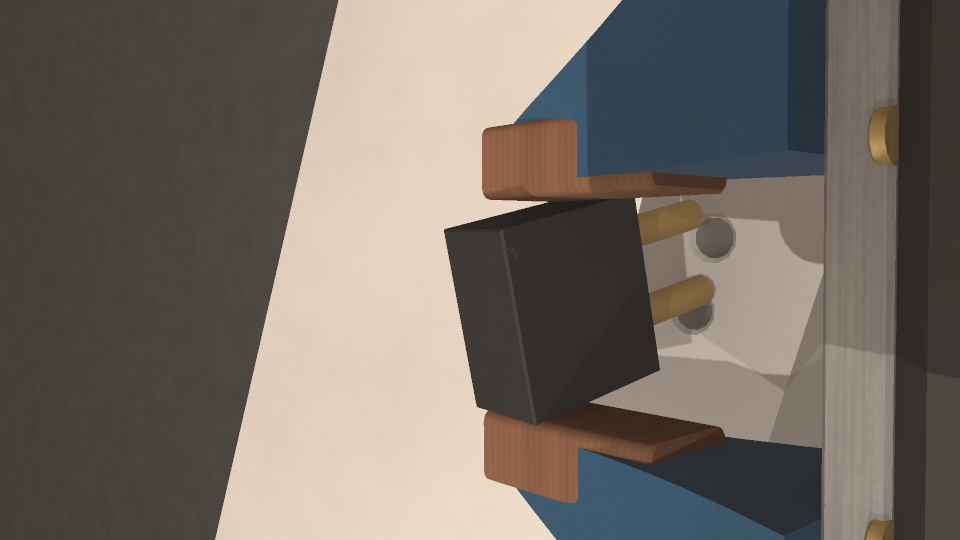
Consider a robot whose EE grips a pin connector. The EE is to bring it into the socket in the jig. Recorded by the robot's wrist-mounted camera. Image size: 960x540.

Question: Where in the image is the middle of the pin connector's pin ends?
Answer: [696, 252]
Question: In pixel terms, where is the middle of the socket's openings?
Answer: [701, 274]
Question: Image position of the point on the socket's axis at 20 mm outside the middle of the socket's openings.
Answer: [635, 282]
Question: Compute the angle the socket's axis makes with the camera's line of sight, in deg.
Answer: 27
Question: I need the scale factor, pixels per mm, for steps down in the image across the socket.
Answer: 6.4
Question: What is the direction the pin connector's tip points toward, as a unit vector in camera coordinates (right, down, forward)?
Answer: [0.80, -0.24, 0.55]
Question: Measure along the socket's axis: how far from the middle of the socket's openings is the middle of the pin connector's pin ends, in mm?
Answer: 2 mm
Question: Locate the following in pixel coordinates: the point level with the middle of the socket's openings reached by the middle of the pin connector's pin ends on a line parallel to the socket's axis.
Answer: [702, 252]
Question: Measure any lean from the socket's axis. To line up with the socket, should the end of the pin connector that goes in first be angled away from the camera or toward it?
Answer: away
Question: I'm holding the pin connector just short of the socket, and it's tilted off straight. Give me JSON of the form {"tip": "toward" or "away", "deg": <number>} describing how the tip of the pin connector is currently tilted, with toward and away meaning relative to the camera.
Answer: {"tip": "toward", "deg": 15}
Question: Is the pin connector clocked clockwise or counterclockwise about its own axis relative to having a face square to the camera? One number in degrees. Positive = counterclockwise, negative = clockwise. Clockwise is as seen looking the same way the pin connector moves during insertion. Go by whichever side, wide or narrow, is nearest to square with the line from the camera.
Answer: -16
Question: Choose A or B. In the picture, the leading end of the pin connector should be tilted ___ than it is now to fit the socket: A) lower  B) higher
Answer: A
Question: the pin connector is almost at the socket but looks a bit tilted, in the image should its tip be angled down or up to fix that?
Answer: its tip should be angled down.
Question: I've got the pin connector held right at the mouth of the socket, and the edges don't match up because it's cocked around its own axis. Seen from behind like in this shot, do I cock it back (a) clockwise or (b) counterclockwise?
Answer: a
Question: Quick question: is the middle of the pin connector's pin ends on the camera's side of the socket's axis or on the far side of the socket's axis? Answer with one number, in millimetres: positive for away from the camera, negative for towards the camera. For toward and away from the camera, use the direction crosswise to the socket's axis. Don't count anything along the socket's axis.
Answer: 0
